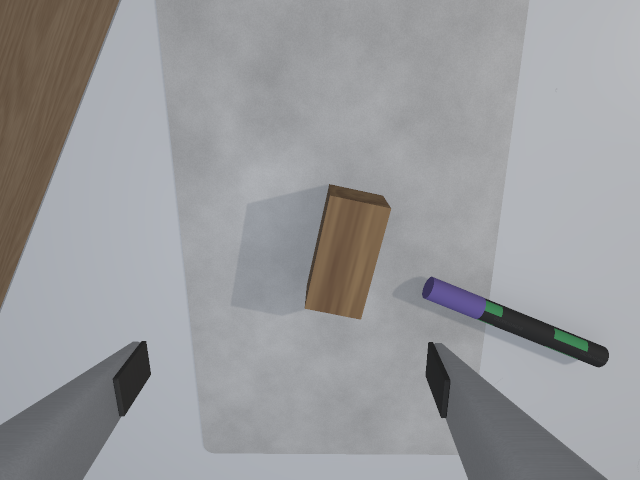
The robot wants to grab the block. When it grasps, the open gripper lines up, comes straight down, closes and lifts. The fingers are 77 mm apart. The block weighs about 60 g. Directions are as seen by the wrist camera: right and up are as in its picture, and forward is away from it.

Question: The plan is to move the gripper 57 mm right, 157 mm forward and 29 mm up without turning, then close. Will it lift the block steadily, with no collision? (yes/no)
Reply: no
